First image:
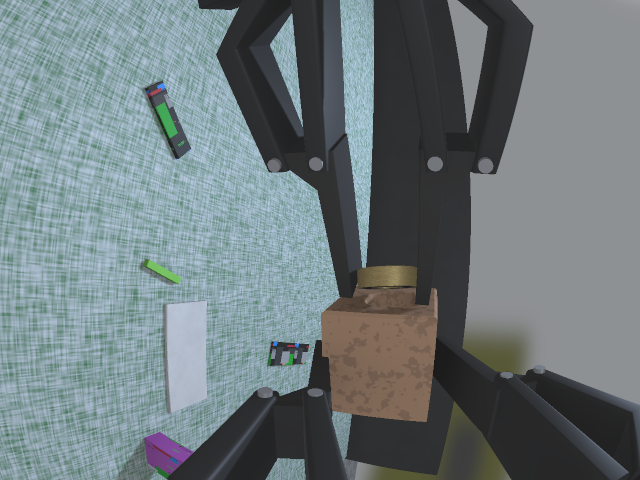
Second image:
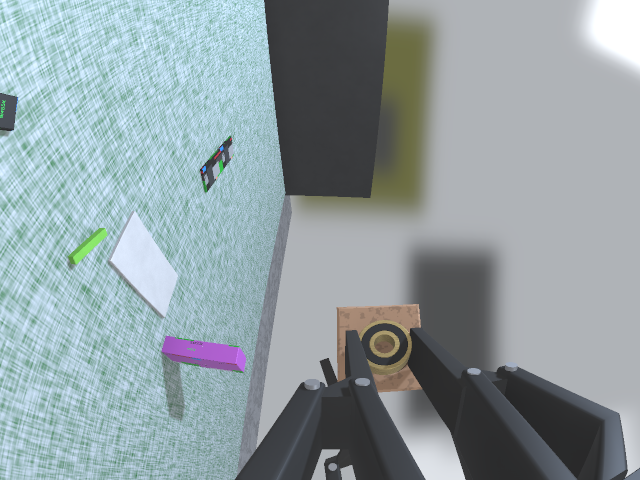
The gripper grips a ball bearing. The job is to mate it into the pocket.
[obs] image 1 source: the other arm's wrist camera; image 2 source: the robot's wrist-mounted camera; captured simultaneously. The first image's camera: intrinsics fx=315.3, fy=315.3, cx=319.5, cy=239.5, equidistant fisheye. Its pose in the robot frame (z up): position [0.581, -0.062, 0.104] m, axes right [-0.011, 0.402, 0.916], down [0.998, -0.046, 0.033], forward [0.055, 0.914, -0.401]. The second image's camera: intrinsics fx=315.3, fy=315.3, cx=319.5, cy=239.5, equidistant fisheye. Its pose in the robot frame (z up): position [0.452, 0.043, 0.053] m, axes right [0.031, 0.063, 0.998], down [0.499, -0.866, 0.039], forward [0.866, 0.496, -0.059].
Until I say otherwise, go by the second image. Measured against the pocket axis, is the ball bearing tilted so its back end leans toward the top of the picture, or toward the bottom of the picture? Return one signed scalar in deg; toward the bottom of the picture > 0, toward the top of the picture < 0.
-16

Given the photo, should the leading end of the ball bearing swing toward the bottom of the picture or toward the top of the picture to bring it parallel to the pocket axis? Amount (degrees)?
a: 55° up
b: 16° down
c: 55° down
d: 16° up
d

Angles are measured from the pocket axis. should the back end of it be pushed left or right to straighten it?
right

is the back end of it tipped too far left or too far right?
left

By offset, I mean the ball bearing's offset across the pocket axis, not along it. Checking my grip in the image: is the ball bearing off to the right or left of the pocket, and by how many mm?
Left, 3.0 mm
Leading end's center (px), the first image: (387,287)
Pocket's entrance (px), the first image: (394,299)
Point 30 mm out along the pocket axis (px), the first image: (394,231)
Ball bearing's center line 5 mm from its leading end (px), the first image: (387,276)
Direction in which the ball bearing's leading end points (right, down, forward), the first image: [-0.01, 0.98, -0.21]
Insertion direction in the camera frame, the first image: [0.03, 1.00, 0.08]
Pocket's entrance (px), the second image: (387,348)
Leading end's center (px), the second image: (383,350)
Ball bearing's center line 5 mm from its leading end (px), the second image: (384,346)
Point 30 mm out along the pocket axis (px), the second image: (397,338)
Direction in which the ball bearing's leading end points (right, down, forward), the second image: [0.12, 0.69, 0.71]
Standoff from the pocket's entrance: 5.5 mm
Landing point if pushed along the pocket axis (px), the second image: (382,351)
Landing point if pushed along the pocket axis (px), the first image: (387,299)
